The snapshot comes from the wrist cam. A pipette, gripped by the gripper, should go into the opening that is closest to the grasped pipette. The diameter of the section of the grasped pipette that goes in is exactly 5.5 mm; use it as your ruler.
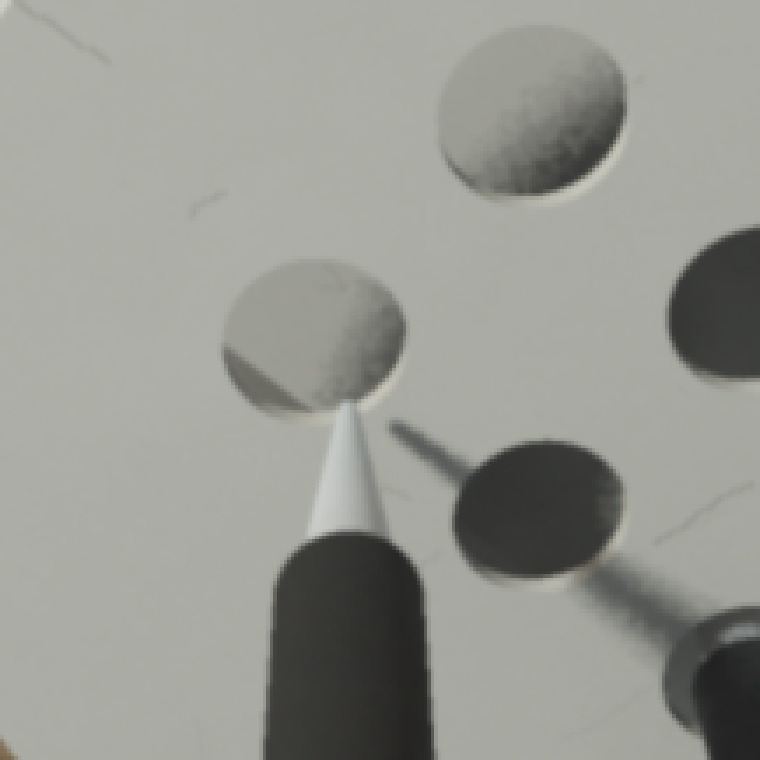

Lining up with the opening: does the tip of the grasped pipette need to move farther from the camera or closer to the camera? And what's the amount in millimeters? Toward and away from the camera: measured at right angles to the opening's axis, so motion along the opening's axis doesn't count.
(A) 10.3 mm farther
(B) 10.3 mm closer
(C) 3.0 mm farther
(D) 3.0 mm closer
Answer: D
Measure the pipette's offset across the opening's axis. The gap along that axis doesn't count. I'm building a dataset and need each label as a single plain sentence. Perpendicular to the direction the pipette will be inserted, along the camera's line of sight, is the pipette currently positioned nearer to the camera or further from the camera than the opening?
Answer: It is positioned further from the camera.
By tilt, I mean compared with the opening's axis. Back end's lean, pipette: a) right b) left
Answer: b
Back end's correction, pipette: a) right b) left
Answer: a
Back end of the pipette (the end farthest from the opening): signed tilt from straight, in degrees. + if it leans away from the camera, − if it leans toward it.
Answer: -10°
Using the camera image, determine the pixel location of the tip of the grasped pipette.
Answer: (349, 409)
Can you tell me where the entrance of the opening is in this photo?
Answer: (315, 343)
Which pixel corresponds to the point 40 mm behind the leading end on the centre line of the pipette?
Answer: (349, 692)
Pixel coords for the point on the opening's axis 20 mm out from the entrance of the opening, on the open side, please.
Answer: (331, 519)
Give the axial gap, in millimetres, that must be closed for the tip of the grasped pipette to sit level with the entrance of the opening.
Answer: 2.9 mm
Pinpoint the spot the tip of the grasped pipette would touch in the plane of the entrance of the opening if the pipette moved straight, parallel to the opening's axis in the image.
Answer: (346, 385)
